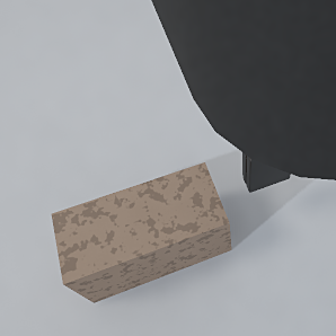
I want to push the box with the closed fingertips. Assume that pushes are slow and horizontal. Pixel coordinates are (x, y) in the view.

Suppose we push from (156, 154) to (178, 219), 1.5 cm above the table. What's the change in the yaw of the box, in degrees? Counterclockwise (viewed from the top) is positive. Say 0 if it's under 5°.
-19
